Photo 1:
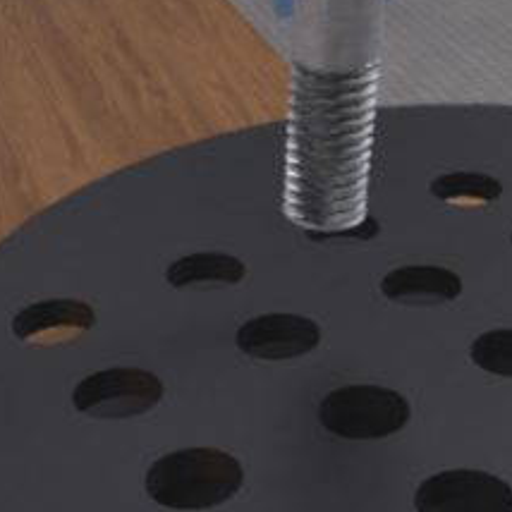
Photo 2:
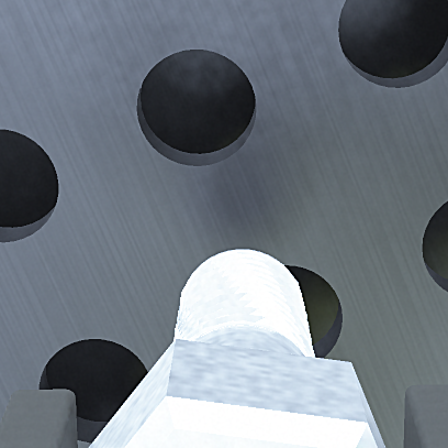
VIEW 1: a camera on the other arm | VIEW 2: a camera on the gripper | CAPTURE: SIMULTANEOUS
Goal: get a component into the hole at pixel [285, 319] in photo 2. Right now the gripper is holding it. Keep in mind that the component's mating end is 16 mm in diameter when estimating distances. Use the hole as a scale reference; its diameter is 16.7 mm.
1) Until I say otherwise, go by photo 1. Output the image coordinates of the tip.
(323, 213)

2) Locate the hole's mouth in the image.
(278, 335)

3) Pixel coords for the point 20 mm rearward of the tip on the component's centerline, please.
(331, 113)

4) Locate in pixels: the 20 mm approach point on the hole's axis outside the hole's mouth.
(272, 244)

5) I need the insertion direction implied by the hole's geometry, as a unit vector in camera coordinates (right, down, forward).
[0.02, 0.80, 0.60]

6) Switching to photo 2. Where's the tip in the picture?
(241, 307)

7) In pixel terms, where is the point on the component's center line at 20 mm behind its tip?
(241, 361)

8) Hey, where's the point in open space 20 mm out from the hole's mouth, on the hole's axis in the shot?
(291, 380)

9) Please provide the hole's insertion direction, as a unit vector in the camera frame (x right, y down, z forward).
[-0.02, -0.23, 0.97]

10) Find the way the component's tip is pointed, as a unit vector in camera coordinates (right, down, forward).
[-0.02, -0.14, 0.99]

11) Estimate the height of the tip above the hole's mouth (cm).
2.17

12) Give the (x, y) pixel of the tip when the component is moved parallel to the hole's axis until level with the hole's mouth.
(241, 249)

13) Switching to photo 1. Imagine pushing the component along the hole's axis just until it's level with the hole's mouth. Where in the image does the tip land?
(326, 312)

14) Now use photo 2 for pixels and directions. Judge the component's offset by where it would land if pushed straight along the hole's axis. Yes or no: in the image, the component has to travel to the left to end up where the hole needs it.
No

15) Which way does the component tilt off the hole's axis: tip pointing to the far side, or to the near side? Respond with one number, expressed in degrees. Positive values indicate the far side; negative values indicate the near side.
5

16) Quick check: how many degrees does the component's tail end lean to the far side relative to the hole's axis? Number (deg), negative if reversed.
-5

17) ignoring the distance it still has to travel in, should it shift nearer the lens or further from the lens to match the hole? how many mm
further from the lens, 11.2 mm
